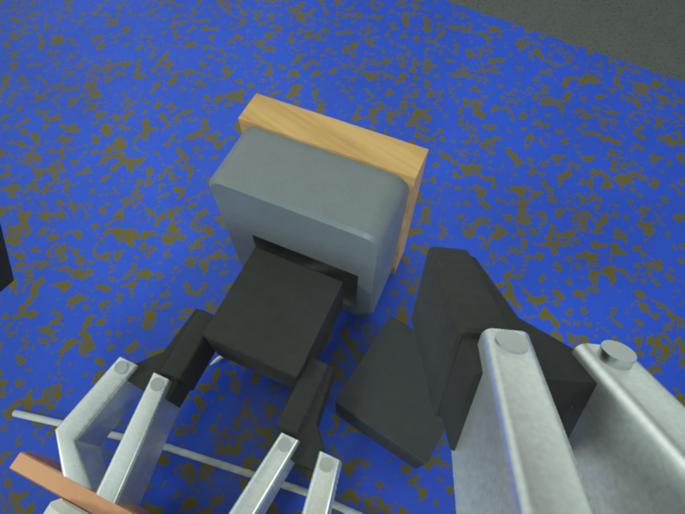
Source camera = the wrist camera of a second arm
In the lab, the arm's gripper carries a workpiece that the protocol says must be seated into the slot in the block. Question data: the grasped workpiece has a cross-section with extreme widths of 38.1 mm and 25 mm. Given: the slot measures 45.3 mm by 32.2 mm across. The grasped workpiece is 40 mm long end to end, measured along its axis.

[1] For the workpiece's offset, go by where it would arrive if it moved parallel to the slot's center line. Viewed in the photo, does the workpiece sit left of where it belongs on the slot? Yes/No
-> Yes

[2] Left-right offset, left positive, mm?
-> 1.2 mm
